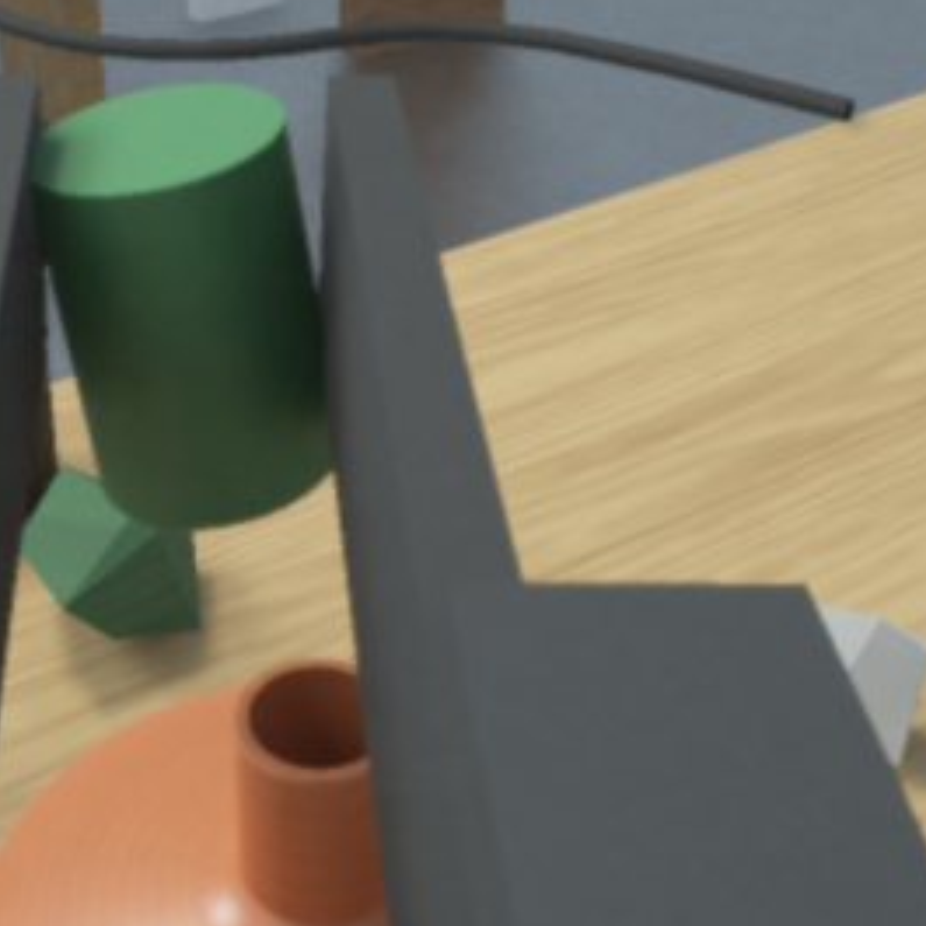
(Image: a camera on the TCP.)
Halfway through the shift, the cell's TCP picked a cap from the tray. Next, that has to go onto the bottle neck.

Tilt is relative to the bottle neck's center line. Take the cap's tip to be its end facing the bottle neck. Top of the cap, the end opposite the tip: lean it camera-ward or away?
Camera-ward

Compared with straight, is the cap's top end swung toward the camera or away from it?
The top end is swung away from the camera.

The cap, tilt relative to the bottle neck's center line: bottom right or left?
right

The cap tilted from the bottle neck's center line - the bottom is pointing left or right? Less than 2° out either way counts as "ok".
right

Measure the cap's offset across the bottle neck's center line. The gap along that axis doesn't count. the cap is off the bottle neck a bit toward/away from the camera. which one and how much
away, 6.3 mm

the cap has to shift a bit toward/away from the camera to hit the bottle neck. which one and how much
toward, 6.3 mm

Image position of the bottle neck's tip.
[318, 716]

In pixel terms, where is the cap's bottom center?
[222, 457]

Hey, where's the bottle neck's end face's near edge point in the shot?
[321, 782]

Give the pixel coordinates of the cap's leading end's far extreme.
[224, 393]

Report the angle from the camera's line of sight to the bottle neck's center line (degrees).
46

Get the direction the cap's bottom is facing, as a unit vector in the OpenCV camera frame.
[0.19, 0.91, 0.37]

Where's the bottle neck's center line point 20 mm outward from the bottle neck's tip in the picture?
[315, 487]

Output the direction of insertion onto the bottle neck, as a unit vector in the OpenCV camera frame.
[0.04, 0.90, 0.43]

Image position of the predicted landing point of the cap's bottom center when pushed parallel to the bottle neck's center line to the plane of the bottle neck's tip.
[229, 655]
